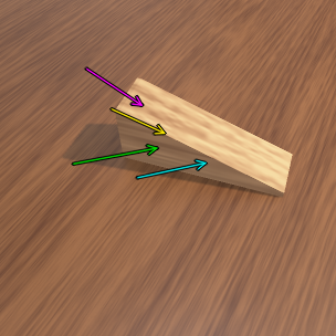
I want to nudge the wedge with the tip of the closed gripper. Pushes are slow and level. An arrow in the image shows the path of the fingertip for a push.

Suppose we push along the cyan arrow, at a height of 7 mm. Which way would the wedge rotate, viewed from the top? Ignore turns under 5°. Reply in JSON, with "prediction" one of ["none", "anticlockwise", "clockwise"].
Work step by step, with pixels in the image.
The push goes from [137, 177] to [205, 163].
In the image, it goes mostly right.
The center of mass is at [186, 138].
The push's line passes below the center of mass.
Pushing right, below the center of mass, turns it counterclockwise.
Answer: {"prediction": "anticlockwise"}
